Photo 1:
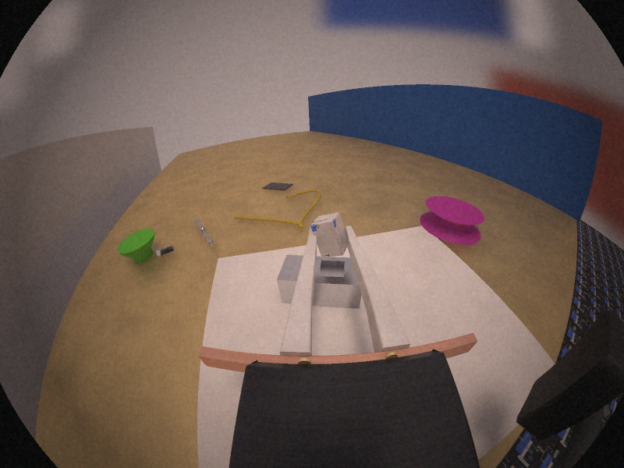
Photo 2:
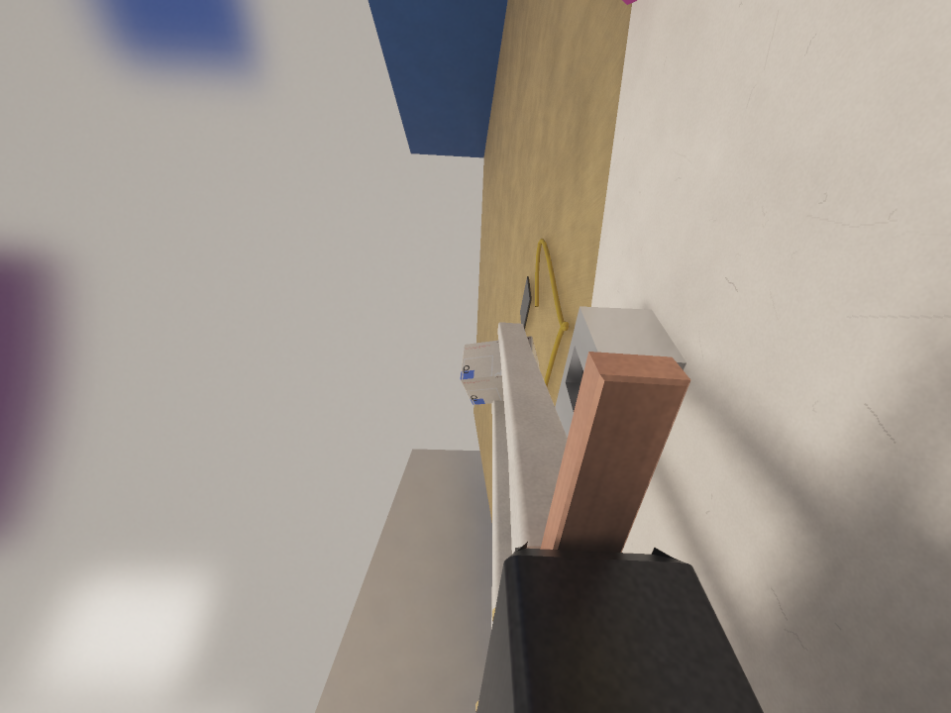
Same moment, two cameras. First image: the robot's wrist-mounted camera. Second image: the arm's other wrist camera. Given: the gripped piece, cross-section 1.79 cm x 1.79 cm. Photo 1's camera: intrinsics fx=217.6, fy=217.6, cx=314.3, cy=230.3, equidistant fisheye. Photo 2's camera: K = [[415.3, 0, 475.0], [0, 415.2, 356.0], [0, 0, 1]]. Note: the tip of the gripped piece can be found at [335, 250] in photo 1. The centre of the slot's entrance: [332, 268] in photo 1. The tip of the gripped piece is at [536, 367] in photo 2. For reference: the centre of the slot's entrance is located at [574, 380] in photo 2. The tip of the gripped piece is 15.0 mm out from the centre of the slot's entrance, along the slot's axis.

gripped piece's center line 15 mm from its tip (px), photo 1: [330, 233]
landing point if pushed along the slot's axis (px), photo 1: [335, 265]

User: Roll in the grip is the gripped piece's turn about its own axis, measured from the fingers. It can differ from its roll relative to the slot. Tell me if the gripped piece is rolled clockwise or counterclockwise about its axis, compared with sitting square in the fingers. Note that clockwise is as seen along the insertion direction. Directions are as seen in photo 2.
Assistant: clockwise

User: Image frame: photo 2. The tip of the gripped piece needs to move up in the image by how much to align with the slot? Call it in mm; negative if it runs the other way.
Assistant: -4.5
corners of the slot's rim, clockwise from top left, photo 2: [574, 345], [585, 377], [574, 416], [565, 382]

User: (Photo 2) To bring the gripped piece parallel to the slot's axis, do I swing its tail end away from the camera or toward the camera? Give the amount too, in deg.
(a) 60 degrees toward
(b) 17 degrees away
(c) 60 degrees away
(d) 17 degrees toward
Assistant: d

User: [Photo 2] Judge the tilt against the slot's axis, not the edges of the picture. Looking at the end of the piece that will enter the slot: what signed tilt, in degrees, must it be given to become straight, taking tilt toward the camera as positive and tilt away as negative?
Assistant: -17°
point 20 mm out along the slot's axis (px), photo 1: [332, 248]
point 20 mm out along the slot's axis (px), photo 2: [524, 378]

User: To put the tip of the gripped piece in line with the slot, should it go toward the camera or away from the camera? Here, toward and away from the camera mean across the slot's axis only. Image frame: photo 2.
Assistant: toward

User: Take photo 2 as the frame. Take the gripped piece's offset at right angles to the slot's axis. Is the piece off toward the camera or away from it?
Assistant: away
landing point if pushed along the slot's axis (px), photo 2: [573, 368]

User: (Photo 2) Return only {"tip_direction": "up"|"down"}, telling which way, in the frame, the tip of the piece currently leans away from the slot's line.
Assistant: {"tip_direction": "up"}

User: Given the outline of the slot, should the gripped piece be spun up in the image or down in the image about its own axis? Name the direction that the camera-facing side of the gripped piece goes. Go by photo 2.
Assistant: up
